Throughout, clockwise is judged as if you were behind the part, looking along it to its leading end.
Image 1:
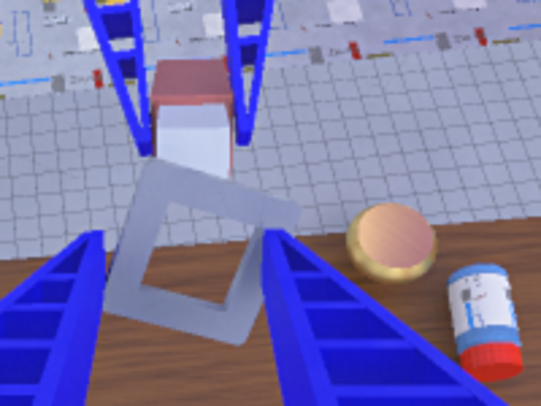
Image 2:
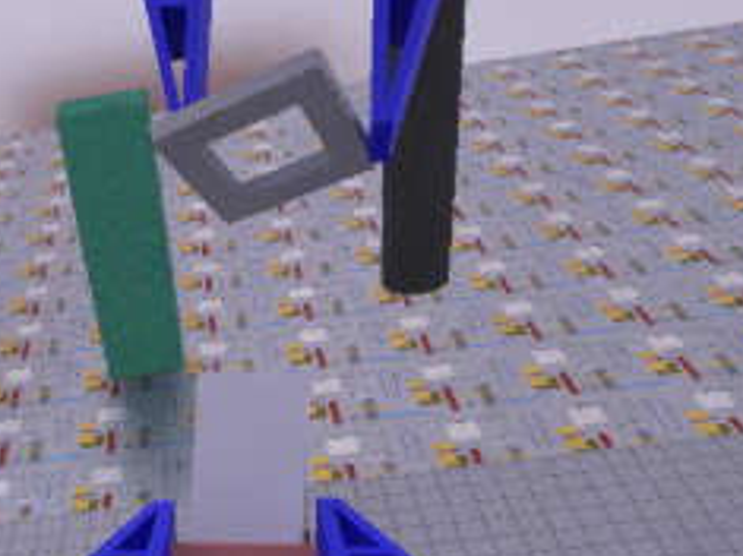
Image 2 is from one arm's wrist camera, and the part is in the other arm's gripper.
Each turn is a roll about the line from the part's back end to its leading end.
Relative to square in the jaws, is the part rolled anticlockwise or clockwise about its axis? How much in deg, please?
Clockwise, 20°
